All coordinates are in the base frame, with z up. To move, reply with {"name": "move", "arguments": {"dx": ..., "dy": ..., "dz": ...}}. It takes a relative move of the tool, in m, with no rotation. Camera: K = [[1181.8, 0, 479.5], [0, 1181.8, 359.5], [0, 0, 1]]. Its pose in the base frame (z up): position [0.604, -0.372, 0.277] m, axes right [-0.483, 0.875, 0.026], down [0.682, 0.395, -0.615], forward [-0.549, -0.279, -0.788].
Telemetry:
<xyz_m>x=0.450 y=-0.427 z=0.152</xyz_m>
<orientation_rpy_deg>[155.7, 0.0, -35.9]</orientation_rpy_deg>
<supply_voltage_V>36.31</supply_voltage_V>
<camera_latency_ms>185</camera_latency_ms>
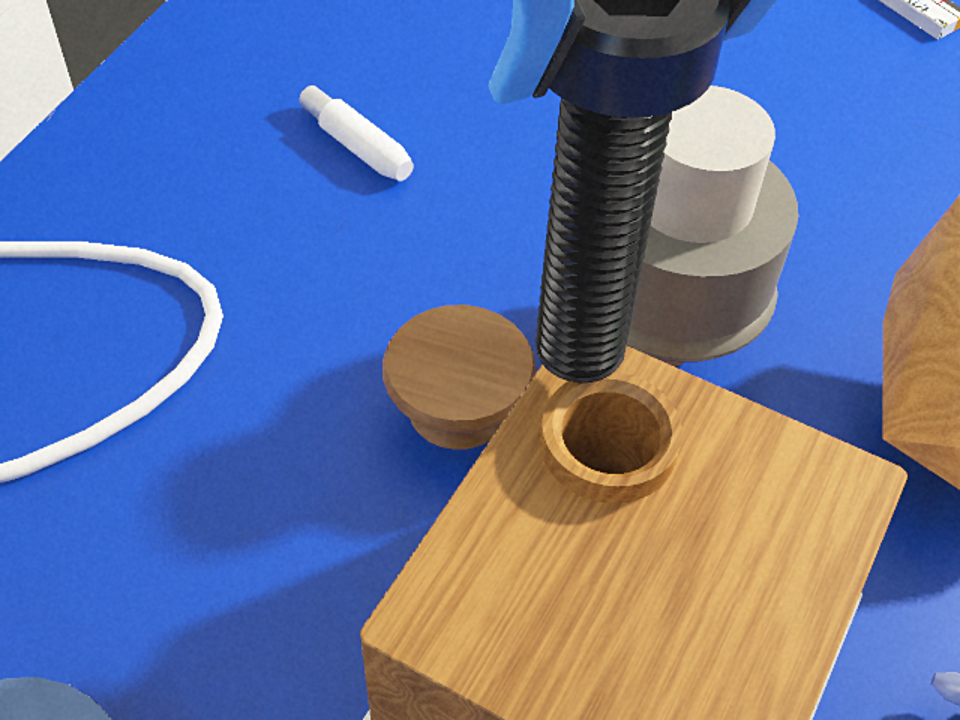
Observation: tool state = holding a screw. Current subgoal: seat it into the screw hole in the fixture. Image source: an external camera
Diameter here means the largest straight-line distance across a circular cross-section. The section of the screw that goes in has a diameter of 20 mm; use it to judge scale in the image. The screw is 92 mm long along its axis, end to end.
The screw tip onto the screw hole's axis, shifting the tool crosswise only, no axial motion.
{"name": "move", "arguments": {"dx": 0.013, "dy": 0.014, "dz": 0.000}}
